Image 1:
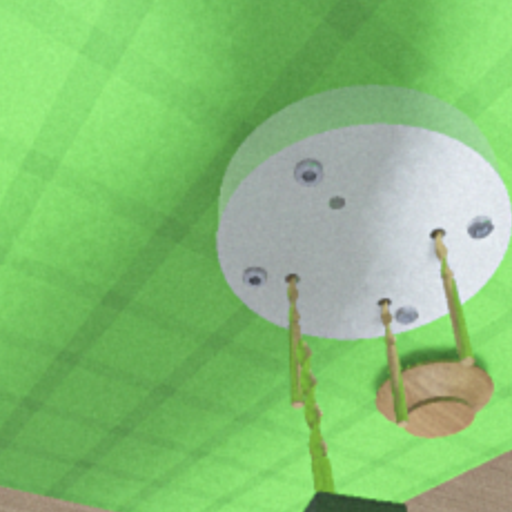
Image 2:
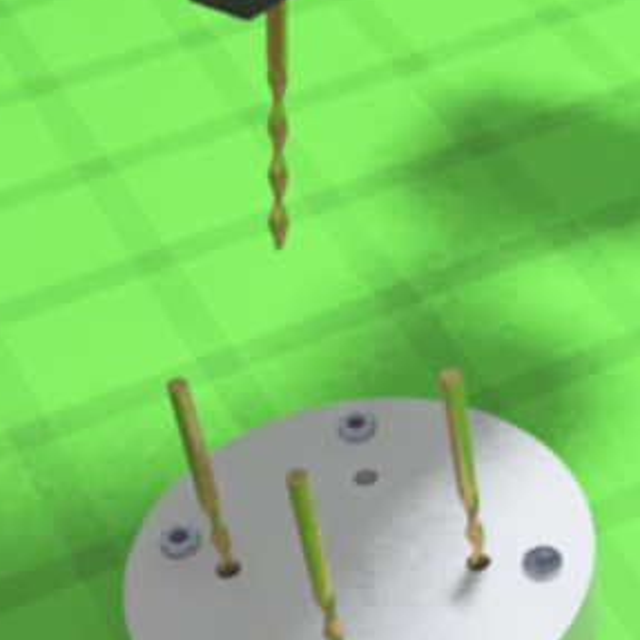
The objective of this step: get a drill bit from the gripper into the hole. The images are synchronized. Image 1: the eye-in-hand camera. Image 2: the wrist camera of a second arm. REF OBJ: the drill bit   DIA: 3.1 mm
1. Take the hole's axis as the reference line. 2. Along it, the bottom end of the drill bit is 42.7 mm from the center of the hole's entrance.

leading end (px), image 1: [303, 344]
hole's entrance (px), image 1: [336, 203]
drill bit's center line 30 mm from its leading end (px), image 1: [321, 469]
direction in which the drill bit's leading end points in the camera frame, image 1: [-0.11, -0.65, 0.75]
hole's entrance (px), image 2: [366, 477]
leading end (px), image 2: [278, 245]
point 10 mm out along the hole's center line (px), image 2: [357, 432]
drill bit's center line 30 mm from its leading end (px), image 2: [277, 55]
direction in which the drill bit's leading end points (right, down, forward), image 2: [-0.11, 0.82, 0.56]
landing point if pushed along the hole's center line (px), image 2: [323, 452]
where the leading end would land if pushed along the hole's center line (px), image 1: [295, 194]
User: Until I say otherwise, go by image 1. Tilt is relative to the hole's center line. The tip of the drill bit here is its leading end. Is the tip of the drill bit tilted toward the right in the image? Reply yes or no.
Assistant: no
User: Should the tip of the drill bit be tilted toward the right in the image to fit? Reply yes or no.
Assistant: yes
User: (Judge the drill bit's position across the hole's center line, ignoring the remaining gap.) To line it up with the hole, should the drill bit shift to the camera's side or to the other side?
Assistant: the other side
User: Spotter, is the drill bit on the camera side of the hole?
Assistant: Yes
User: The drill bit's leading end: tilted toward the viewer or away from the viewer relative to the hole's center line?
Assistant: away
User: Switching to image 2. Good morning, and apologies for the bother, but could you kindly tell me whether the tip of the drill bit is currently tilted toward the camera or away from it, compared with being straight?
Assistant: Toward
